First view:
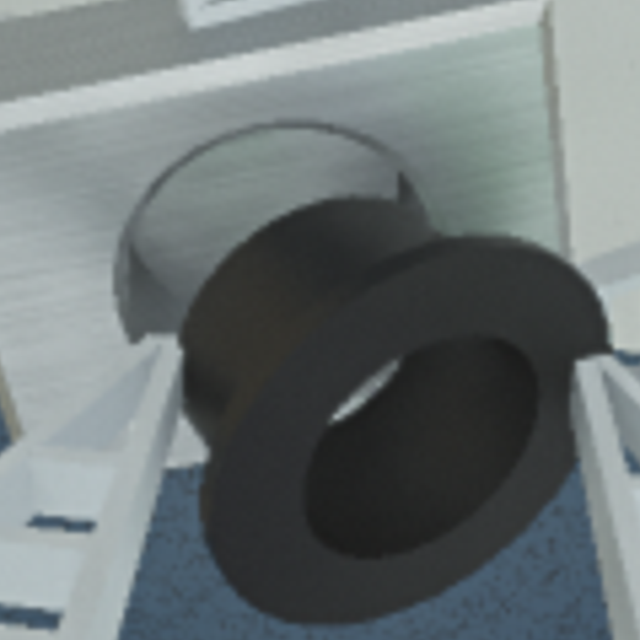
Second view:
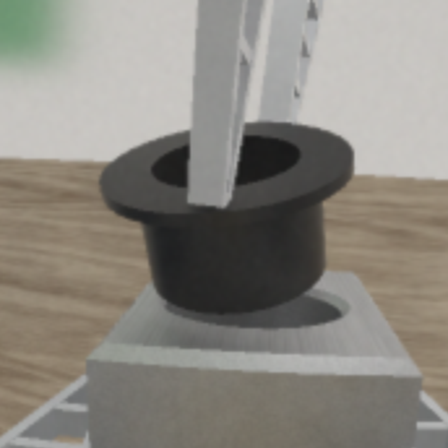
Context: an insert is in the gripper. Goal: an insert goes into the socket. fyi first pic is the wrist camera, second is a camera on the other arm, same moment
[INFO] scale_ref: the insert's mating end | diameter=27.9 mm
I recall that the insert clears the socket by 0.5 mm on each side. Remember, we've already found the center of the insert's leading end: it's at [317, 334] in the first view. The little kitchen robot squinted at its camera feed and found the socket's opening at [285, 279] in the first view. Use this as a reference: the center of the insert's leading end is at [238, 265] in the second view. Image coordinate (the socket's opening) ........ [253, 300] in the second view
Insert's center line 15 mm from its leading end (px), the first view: [407, 431]
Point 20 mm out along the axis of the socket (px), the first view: [321, 401]
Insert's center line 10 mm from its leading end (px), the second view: [231, 208]
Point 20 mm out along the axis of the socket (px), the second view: [259, 177]
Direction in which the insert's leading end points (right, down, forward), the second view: [0.09, 0.90, 0.42]
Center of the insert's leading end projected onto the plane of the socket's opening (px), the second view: [236, 302]
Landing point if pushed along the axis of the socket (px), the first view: [307, 300]
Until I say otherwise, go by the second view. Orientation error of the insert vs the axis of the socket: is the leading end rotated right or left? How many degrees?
Right, 8°
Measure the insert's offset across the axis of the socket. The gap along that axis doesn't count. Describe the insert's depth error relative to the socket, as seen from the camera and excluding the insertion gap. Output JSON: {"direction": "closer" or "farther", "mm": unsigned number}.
{"direction": "closer", "mm": 2}
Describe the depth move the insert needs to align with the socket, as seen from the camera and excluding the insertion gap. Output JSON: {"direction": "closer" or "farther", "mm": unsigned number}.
{"direction": "farther", "mm": 2}
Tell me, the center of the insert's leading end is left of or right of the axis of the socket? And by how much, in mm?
Left, 3 mm
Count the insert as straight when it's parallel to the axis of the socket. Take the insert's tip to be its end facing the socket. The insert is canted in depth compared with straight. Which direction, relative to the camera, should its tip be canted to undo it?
Toward the camera
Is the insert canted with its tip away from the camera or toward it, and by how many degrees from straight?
Tip away from the camera, 18°
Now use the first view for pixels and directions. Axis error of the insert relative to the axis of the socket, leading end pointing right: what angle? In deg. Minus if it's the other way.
-17
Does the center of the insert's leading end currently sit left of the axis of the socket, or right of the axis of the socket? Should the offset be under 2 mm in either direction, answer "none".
none
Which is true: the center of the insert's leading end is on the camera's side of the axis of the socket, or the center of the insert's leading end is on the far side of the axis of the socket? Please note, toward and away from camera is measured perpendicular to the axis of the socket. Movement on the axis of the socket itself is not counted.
Far side
